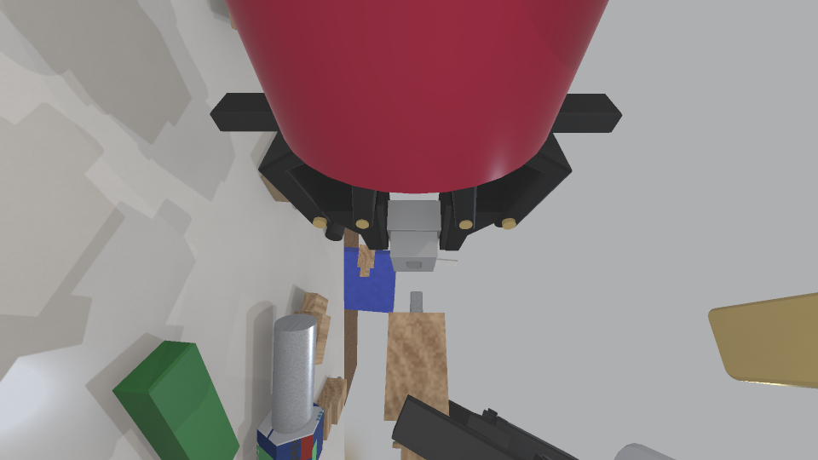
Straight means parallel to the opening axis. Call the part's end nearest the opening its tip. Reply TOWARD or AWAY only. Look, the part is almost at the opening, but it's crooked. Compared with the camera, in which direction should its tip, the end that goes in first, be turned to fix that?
TOWARD
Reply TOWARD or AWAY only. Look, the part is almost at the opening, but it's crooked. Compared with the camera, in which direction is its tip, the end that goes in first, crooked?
AWAY
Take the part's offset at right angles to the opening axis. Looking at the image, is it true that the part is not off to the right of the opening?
No
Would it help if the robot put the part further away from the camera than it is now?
No
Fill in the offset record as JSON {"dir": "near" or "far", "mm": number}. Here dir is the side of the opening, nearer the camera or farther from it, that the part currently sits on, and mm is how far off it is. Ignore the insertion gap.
{"dir": "far", "mm": 5.6}
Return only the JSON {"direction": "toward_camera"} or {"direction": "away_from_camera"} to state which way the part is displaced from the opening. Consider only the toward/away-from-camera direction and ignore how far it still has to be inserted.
{"direction": "away_from_camera"}
